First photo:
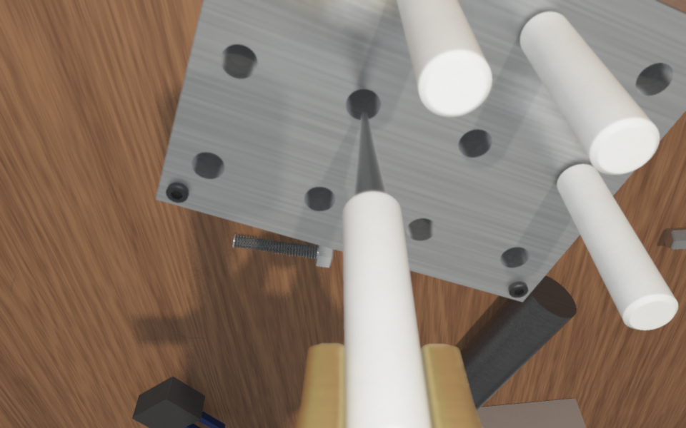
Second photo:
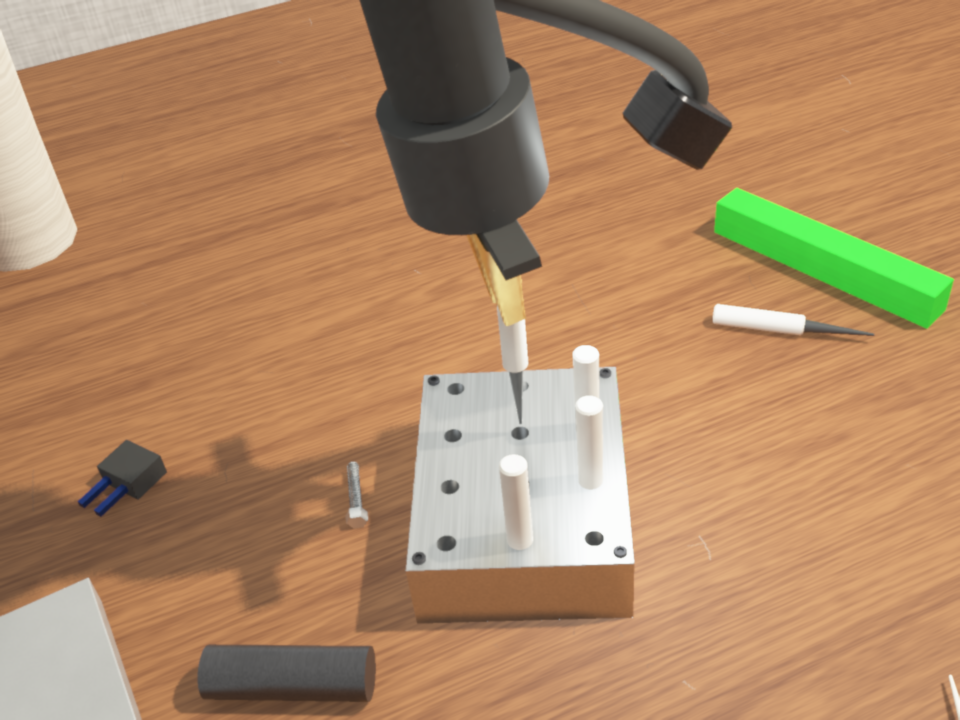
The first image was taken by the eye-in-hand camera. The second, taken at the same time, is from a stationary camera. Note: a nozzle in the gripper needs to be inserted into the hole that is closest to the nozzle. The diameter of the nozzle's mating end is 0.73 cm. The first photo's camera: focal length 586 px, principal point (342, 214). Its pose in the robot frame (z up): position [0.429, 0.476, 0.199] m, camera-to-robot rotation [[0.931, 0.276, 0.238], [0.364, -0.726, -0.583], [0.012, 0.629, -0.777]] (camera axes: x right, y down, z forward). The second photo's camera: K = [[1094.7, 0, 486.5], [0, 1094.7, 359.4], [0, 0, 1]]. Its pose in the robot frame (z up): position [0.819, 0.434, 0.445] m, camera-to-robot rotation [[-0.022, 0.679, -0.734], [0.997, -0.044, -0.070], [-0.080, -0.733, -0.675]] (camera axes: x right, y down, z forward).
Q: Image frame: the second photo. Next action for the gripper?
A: Move the nozzle 0.7 mm to the left. Then push it straight in.

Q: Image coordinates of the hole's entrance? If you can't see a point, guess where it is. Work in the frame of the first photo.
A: (363, 104)

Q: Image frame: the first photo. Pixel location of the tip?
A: (364, 114)

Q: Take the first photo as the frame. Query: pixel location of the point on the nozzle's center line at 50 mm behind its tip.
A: (375, 256)

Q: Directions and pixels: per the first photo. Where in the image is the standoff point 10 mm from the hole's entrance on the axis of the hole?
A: (364, 125)

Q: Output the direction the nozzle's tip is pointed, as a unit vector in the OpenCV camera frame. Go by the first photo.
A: [-0.01, -0.63, 0.78]

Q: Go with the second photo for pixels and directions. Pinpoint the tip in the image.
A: (520, 423)

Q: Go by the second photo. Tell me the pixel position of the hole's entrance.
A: (519, 433)

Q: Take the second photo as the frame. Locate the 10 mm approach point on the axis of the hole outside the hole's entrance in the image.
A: (518, 418)

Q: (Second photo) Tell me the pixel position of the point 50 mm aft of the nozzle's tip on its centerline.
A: (513, 344)

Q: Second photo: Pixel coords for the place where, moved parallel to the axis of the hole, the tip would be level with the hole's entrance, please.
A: (521, 432)

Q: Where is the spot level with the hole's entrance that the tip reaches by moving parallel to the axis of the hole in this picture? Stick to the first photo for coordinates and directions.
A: (363, 102)
